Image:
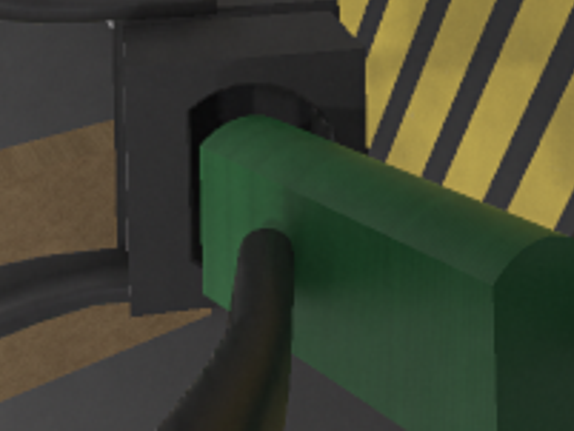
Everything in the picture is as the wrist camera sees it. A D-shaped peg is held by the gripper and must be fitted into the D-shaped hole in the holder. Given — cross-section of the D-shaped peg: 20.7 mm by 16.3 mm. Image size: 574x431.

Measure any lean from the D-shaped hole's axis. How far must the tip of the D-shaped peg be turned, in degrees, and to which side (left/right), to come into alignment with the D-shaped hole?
28 degrees, right
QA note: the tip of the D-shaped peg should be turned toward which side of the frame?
Right
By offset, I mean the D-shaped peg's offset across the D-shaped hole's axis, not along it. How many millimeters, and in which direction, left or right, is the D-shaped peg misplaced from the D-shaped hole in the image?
2 mm, left
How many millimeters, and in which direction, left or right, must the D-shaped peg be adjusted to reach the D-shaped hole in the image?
2 mm, right
